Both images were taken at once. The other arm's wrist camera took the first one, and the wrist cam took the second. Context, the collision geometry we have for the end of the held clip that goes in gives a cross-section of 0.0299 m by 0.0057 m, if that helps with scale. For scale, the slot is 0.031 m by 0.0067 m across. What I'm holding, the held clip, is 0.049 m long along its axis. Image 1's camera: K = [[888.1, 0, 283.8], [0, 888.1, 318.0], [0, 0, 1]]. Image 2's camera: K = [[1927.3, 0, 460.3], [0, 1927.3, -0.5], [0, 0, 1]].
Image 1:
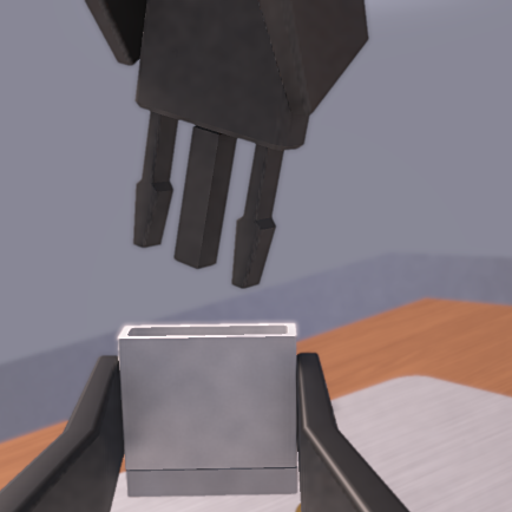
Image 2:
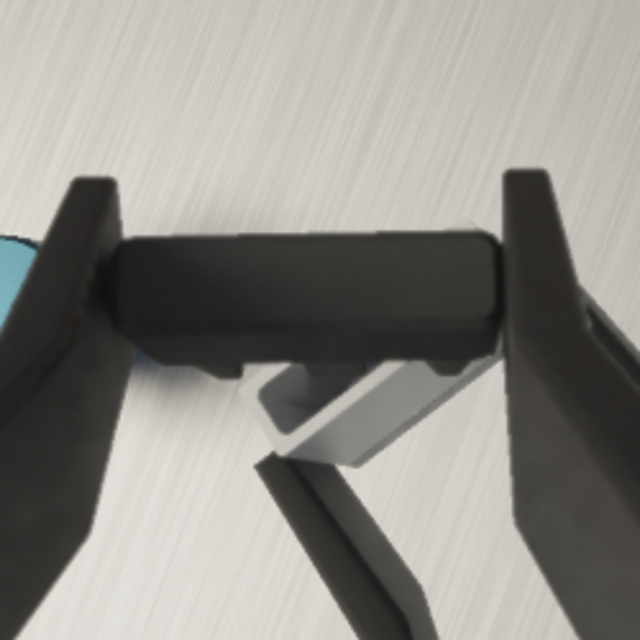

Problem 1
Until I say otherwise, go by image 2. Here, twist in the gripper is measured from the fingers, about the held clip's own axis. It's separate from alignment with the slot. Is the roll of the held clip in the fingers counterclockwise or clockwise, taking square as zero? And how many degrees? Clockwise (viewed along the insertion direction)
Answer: 0 deg
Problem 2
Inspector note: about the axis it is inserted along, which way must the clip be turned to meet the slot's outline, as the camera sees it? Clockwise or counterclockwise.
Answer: counterclockwise
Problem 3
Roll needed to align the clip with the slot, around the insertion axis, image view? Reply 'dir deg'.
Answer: ccw 34
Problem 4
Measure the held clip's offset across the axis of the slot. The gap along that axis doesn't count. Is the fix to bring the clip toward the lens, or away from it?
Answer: Away from the lens, 1.1 mm.
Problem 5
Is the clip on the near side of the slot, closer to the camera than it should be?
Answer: Yes
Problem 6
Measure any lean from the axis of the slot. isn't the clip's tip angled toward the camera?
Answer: no
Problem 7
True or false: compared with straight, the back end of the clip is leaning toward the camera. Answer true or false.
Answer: true
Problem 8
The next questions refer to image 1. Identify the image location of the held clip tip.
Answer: [194, 263]
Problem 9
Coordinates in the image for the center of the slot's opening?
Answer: [208, 330]
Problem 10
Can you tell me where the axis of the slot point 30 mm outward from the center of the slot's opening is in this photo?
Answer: [203, 174]
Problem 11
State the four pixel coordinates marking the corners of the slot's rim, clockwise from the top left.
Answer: [131, 327], [287, 325], [288, 334], [126, 336]
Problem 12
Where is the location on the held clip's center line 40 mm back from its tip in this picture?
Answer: [229, 44]
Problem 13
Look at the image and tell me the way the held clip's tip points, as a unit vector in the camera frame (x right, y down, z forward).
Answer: [-0.18, 0.92, 0.35]
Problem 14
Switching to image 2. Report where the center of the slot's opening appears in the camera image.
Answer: [373, 335]
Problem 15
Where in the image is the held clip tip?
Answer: [339, 351]
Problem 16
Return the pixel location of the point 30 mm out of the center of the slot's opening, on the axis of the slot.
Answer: [297, 303]
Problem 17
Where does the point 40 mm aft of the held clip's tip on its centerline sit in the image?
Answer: [314, 297]
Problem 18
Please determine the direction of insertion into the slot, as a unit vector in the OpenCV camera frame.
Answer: [0.22, 0.27, 0.94]
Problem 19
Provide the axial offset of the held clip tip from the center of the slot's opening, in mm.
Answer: 13.8 mm
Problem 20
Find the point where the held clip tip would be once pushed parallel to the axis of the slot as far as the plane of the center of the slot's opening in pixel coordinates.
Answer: [371, 363]
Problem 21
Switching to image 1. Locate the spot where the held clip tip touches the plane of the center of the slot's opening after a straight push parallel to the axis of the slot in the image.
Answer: [197, 334]
